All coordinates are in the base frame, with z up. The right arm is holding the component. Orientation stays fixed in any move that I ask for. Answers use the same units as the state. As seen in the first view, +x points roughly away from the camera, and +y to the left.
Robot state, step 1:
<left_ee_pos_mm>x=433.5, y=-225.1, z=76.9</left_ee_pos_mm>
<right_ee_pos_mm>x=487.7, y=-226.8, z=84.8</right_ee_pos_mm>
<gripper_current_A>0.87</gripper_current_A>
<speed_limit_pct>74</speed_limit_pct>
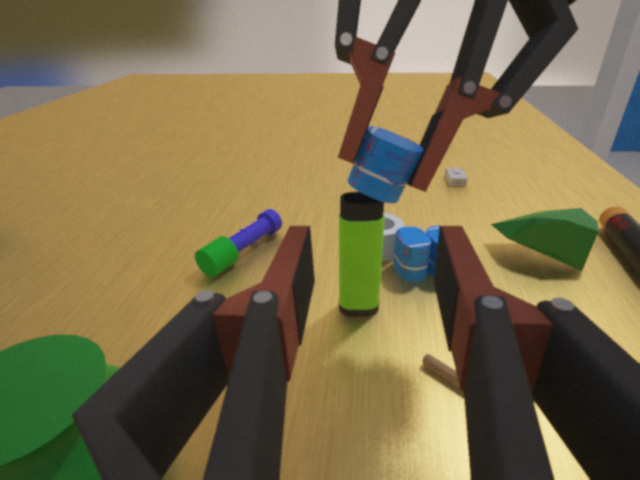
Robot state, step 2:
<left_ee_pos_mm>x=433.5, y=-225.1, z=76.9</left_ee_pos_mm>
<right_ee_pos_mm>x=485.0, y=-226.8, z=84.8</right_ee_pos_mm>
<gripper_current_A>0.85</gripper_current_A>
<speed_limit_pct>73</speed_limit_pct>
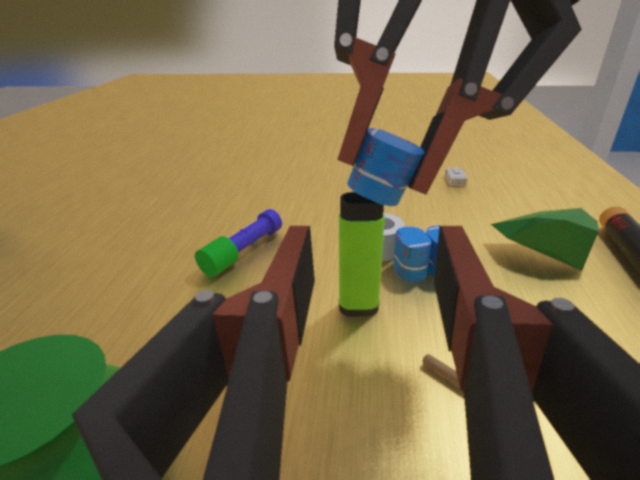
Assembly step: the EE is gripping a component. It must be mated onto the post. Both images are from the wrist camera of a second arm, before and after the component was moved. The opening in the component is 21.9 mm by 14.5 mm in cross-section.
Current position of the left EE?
x=433.5, y=-225.1, z=76.9
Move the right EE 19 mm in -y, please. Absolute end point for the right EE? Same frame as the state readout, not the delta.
x=485.0, y=-245.8, z=84.8
